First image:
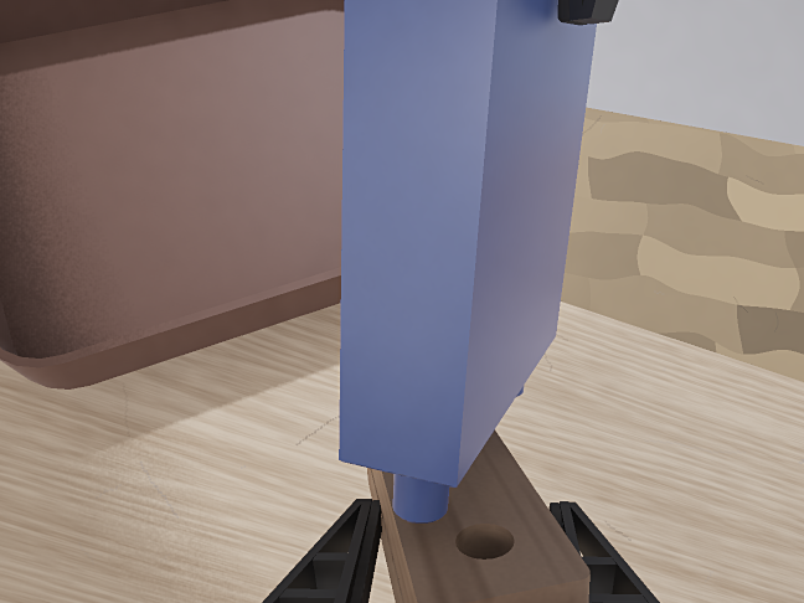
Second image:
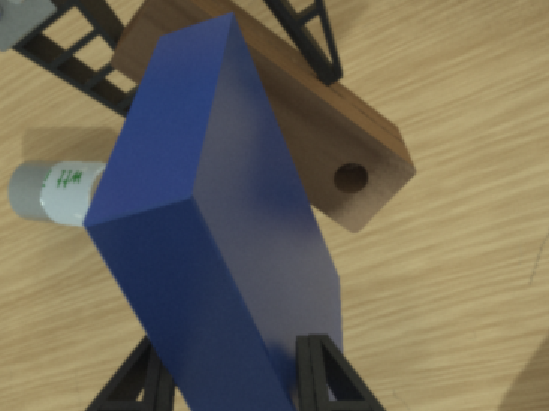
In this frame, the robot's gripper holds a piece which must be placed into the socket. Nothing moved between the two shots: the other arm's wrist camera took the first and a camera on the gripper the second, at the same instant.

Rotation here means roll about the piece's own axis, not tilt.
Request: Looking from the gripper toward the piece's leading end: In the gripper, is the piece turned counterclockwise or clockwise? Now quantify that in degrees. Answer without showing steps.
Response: counterclockwise, 20°
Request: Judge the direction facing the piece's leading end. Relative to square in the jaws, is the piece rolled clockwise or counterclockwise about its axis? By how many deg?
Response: clockwise, 20°
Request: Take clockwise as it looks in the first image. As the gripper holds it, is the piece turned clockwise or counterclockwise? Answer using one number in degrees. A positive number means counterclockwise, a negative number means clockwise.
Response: 20
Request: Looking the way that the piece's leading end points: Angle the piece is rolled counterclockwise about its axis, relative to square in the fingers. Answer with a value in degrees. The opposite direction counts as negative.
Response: 20
